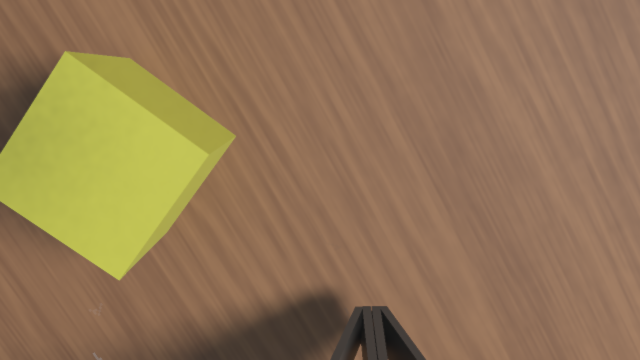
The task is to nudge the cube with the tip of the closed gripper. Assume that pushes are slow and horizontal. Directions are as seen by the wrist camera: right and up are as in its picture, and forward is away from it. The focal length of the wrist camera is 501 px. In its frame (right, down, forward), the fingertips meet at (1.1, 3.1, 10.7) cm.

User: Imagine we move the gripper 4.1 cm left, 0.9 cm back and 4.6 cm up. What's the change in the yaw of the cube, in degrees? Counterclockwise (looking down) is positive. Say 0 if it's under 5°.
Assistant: 30

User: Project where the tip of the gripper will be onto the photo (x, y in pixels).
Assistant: (164, 102)

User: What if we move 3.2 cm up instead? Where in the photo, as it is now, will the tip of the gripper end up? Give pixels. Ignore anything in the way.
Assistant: (370, 172)

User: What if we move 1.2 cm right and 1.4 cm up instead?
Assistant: (427, 259)
